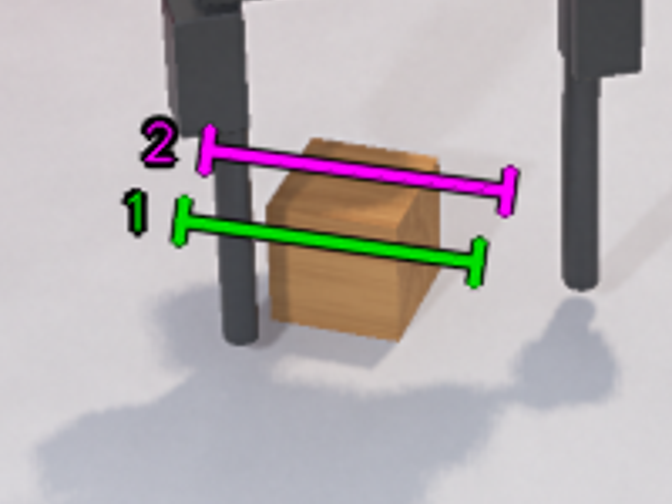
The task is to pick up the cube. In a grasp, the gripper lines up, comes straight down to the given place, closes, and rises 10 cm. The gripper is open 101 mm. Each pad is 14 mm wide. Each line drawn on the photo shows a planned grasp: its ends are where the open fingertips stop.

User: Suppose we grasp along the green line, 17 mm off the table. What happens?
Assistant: It's held firmly, and lifts cleanly.
